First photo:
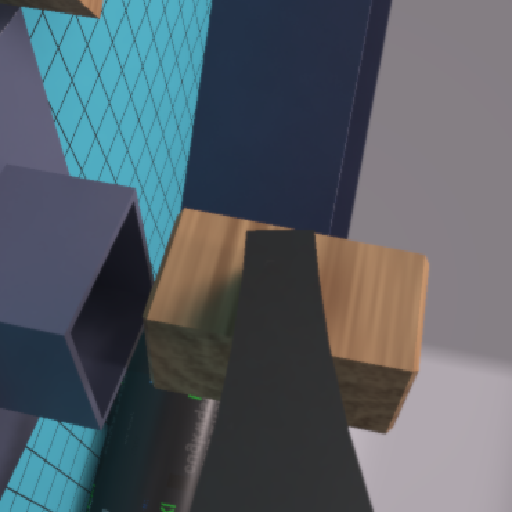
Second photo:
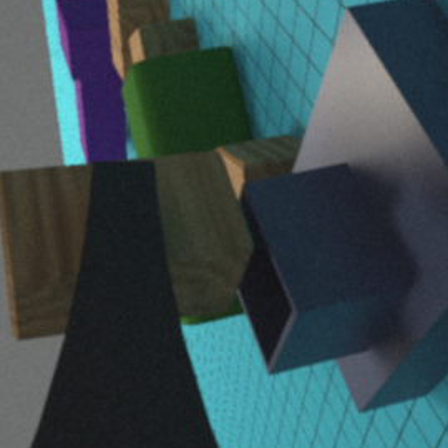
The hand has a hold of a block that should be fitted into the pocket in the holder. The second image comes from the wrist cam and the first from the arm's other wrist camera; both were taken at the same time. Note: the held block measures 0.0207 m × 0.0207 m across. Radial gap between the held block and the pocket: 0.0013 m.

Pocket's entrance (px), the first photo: x=117, y=312
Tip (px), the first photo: x=163, y=298
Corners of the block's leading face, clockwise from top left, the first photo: x=176, y=215, x=180, y=284, x=150, y=378, x=142, y=315
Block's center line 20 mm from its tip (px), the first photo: x=288, y=323
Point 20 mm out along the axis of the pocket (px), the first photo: x=251, y=339
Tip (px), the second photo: x=227, y=232
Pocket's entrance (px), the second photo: x=256, y=282
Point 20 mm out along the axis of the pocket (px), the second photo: x=148, y=306
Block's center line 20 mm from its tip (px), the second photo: x=116, y=245
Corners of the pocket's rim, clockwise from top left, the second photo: x=243, y=193, x=292, y=309, x=267, y=366, x=227, y=260
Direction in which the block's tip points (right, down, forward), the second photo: [0.98, -0.11, 0.18]
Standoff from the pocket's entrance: 4 mm
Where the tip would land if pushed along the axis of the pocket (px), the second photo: x=246, y=228
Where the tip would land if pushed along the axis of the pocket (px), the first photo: x=141, y=294
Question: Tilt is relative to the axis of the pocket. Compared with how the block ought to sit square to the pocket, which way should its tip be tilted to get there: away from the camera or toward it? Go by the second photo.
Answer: Toward it
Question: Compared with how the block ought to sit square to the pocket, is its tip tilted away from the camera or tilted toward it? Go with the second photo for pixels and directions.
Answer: Away from the camera
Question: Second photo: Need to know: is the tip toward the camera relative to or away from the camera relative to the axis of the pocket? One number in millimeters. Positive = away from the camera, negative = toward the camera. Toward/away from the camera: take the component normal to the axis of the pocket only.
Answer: -2
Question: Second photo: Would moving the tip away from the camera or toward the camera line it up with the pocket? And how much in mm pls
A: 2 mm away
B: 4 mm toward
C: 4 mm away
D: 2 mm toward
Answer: A
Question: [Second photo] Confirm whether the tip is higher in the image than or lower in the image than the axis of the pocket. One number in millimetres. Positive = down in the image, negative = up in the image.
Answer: -10
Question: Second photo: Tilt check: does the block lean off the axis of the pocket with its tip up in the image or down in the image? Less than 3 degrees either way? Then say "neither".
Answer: Down
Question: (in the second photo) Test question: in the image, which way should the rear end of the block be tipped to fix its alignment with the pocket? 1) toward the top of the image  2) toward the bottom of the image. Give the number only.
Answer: 2
